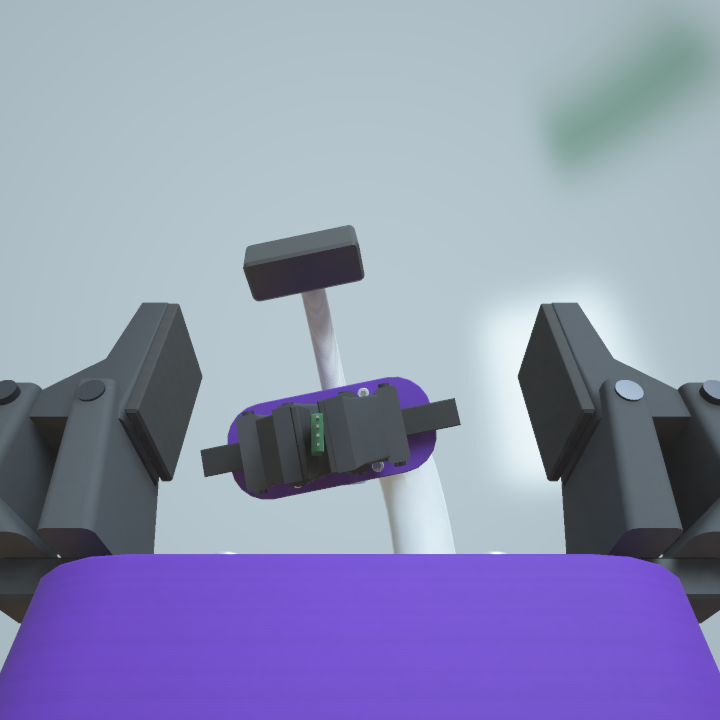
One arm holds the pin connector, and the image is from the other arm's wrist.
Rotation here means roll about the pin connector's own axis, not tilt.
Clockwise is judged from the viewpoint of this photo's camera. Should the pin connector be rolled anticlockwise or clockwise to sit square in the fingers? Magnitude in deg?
anticlockwise, 8.9°

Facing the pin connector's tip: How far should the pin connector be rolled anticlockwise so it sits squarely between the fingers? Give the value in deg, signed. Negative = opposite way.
8.9
